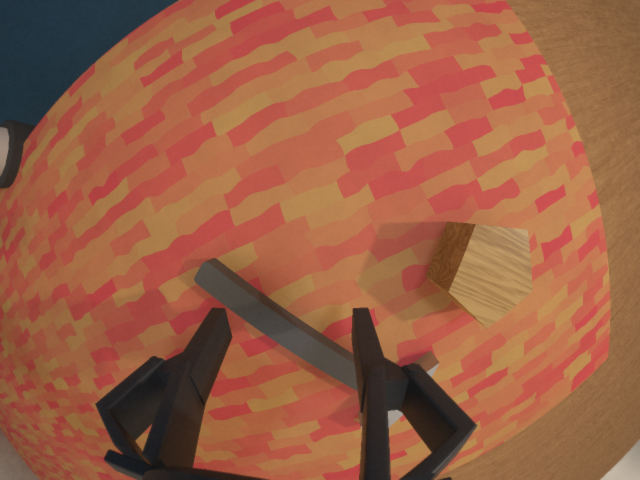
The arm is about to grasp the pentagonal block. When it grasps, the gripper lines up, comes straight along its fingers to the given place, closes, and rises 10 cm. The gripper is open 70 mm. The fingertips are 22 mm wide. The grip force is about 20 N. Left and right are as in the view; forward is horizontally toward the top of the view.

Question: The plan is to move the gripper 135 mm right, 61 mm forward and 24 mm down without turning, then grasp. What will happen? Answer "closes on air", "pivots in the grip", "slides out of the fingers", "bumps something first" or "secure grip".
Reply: secure grip
